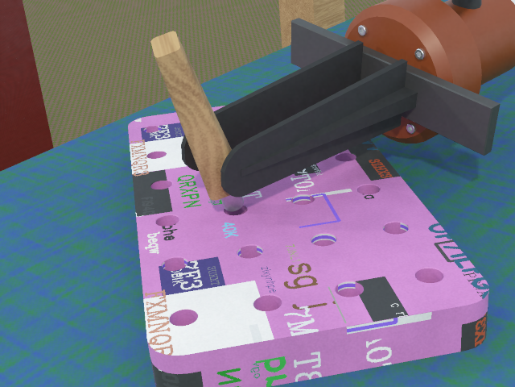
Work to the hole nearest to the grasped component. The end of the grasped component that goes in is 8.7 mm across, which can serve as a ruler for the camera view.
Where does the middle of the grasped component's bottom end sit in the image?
(234, 204)
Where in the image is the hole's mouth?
(235, 209)
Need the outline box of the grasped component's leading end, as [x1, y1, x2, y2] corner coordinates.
[224, 197, 243, 211]
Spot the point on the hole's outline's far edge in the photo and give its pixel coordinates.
(235, 204)
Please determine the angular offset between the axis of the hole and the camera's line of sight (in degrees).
62.7 deg
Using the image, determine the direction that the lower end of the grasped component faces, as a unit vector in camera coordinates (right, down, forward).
[0.28, 0.69, 0.67]
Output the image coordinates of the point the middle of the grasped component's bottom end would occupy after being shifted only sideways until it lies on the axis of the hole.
(235, 205)
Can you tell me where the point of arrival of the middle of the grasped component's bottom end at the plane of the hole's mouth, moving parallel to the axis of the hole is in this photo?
(234, 208)
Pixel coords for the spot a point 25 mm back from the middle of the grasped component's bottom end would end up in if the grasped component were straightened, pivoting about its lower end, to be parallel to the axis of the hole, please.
(228, 149)
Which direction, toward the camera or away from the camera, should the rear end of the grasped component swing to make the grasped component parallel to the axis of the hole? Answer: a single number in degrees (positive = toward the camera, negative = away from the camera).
-16.3
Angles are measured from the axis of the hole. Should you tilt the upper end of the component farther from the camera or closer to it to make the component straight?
farther
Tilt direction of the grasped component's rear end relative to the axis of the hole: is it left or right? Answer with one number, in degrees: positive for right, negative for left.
-12.7
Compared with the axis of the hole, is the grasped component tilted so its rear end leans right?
no
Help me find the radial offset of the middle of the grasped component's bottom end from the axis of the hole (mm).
1.2 mm
